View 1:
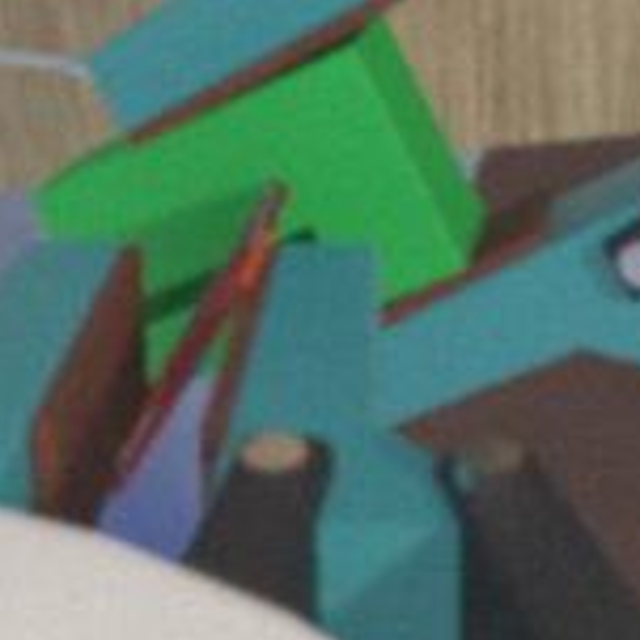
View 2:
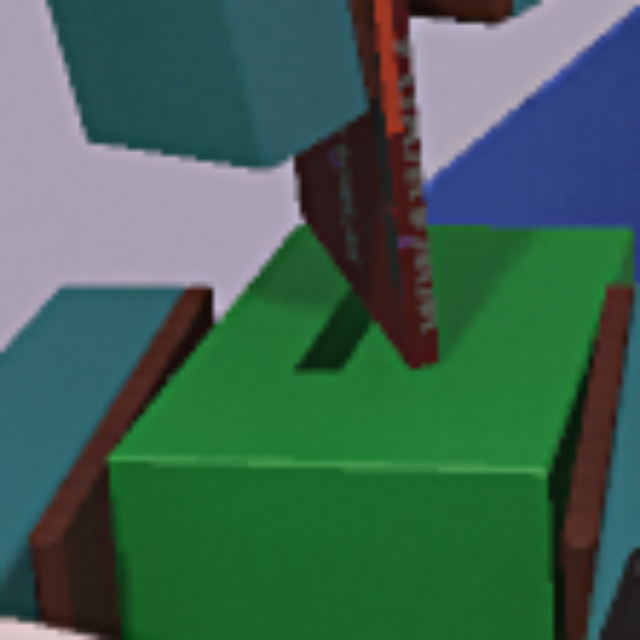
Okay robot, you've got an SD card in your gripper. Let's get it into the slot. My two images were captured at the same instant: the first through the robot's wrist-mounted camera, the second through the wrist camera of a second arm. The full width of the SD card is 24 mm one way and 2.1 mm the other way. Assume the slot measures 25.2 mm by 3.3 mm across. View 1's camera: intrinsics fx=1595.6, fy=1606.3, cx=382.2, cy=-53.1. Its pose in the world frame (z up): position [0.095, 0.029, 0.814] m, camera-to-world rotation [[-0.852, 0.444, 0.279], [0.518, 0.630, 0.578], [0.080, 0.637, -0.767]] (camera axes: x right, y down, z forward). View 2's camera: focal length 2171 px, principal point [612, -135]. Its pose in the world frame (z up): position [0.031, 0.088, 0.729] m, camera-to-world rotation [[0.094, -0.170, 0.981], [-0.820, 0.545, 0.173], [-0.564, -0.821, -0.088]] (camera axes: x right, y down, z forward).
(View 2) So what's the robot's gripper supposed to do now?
Tilt the SD card's rear end 3 deg right and 10 deg away from the camera, pivoting on its leading end. Twist it 32 deg clockwise, as seen from its rear end. Move the SD card 2.3 mm away from the camera. Then push it straight in.
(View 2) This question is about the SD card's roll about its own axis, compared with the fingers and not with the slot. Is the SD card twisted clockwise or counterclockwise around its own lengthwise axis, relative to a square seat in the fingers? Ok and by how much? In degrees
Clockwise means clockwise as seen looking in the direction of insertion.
clockwise, 32 deg
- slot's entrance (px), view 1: [221, 279]
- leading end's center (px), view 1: [228, 272]
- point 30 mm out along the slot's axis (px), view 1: [121, 404]
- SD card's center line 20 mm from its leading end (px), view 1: [197, 338]
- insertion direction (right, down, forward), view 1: [0.21, -0.19, 0.96]
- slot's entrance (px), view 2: [363, 301]
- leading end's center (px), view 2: [365, 285]
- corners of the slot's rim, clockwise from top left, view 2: [381, 241], [423, 241], [341, 371], [293, 370]
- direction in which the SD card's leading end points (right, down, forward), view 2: [0.05, 0.94, 0.34]
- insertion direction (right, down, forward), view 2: [0.03, 0.99, 0.17]
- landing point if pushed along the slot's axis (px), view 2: [366, 312]
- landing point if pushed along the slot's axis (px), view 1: [234, 265]
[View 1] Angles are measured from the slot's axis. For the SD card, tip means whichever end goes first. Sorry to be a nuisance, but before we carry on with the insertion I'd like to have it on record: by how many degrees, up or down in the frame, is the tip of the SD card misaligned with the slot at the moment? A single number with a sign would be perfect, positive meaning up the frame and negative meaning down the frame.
-5°
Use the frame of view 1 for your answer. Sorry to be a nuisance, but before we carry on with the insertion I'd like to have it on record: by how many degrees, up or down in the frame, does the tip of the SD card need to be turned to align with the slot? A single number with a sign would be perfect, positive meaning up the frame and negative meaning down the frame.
+5°
